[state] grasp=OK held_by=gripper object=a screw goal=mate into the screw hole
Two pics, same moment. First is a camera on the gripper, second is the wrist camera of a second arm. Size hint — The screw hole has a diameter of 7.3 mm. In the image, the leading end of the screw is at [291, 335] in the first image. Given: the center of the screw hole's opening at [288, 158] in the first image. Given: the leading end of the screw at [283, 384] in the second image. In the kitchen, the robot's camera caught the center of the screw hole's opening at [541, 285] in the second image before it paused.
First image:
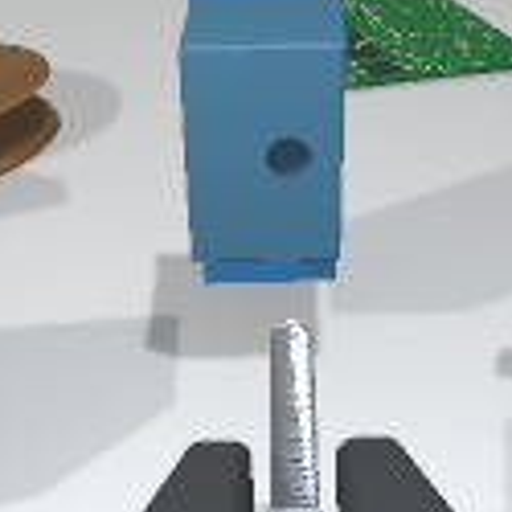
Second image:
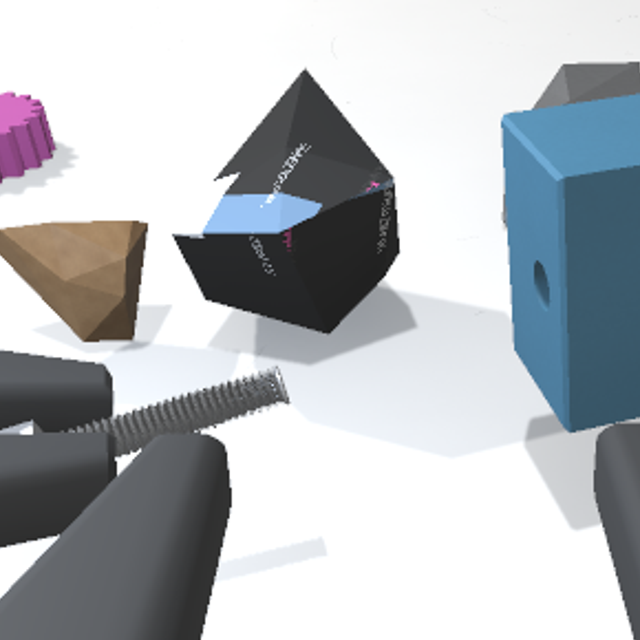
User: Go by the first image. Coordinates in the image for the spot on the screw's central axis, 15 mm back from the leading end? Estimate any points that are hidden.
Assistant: [292, 418]
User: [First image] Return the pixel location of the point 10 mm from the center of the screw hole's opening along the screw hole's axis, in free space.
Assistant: [289, 187]
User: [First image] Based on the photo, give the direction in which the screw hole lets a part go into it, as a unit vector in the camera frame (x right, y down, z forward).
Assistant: [-0.11, -0.68, 0.73]
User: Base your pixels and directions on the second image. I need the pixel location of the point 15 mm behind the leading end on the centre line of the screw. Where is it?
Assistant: [176, 417]
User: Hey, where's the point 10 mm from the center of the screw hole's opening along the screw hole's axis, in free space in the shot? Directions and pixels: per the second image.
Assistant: [474, 298]
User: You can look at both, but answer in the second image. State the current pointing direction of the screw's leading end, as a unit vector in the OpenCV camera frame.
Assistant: [0.93, -0.31, 0.17]
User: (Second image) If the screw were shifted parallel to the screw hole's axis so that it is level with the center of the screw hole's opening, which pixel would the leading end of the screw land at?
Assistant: [543, 332]
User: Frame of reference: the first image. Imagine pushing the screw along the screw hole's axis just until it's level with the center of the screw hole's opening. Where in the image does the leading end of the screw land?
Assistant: [288, 199]
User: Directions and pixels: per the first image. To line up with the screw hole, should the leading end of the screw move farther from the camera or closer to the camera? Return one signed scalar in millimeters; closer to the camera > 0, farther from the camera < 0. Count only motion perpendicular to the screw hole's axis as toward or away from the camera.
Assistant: 7.7
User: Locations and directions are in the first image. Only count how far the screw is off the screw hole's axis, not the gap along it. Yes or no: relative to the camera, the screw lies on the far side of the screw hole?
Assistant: Yes
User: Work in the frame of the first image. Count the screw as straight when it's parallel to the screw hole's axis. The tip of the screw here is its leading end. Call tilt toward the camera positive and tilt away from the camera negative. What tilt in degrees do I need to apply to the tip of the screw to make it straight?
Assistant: -7°
